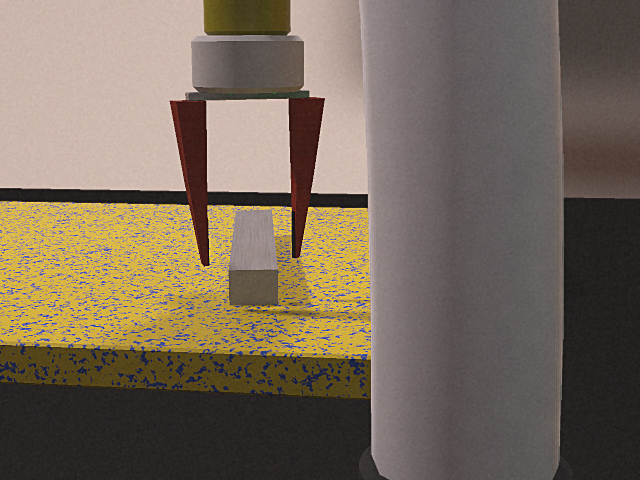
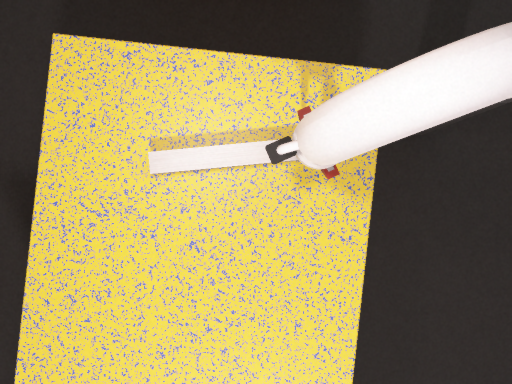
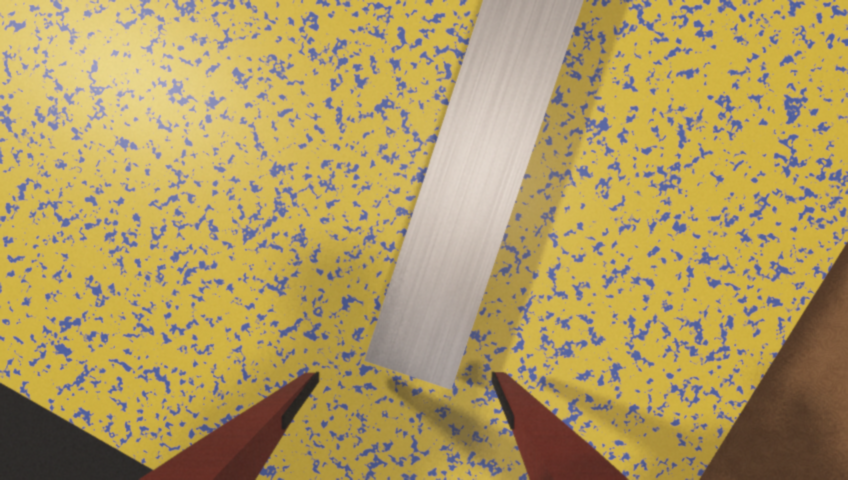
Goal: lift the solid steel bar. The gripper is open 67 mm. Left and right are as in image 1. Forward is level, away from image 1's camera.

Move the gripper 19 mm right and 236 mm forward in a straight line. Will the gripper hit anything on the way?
No
